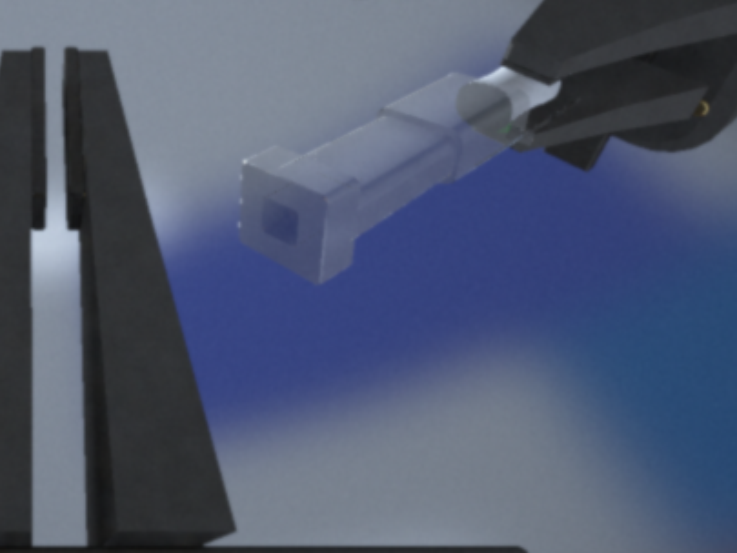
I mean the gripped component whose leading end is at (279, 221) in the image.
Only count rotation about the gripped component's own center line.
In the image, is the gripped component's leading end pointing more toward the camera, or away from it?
Toward

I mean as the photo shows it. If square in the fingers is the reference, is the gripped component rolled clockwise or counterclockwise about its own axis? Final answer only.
Counterclockwise
